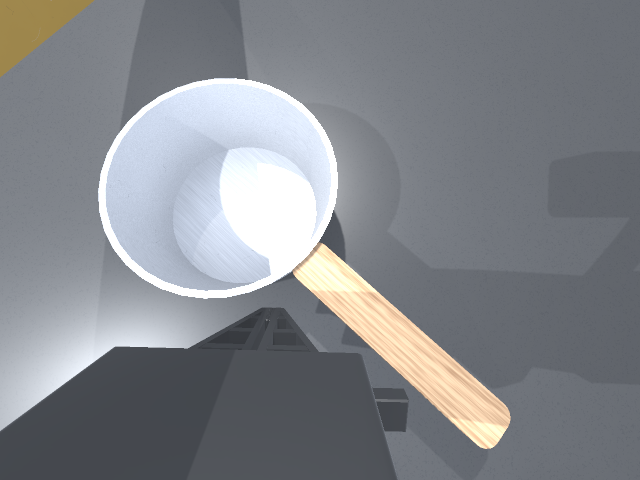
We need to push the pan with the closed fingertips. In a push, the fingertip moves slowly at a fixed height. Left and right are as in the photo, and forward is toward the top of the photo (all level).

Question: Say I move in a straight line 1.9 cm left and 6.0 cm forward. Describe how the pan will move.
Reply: It slides along with almost no turn.

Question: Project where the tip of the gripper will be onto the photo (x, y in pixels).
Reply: (243, 212)

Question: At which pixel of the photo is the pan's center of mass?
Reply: (247, 210)

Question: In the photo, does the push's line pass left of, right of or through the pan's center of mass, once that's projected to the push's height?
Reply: Through it
